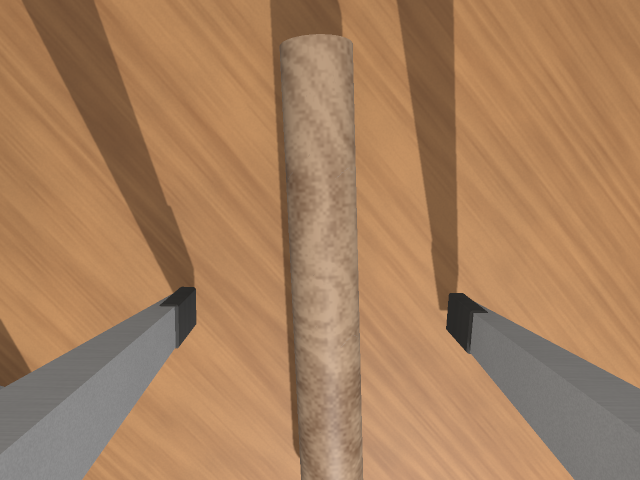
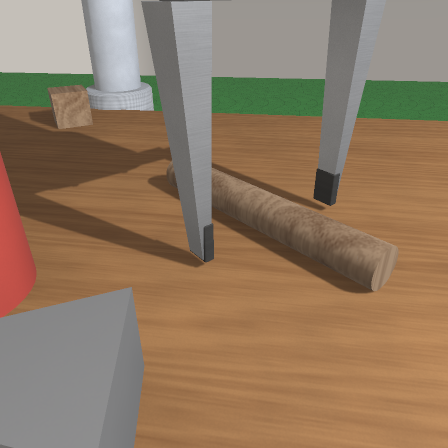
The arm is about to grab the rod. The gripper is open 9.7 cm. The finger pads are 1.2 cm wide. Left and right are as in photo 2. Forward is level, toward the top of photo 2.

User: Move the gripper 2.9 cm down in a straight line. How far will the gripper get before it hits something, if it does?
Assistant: About 0.6 cm
